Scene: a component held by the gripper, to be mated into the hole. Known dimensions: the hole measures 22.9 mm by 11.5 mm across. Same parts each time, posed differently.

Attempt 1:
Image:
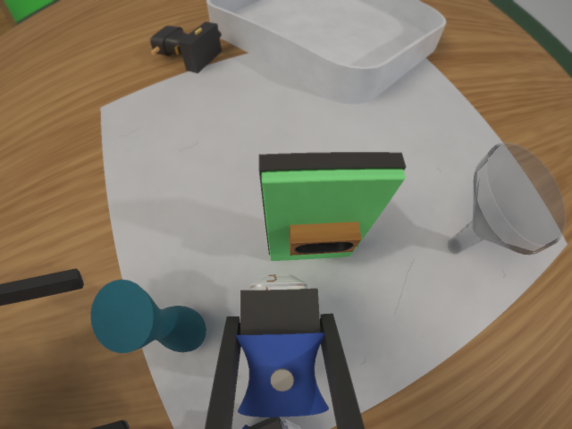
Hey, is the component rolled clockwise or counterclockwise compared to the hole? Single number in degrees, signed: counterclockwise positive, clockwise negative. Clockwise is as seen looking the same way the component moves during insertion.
0
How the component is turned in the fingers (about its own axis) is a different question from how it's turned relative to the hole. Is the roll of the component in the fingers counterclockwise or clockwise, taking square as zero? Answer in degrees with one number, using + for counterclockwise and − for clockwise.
0
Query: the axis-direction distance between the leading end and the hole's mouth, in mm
10.0

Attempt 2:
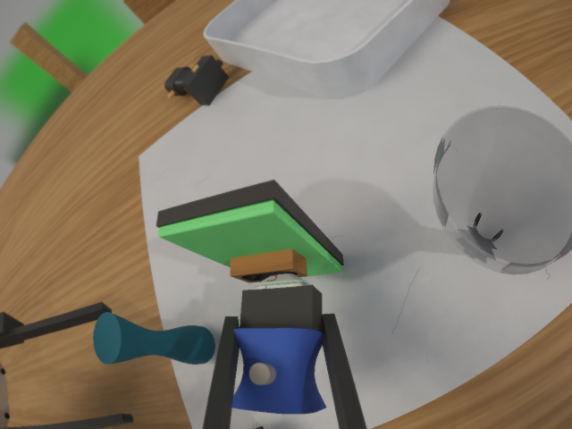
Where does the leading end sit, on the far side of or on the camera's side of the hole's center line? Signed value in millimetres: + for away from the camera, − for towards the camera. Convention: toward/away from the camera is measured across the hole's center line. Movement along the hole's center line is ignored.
-2.0
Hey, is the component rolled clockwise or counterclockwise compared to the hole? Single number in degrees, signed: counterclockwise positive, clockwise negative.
-2
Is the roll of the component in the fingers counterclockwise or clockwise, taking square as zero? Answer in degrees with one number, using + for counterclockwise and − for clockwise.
22
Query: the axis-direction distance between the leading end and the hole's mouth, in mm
0.5
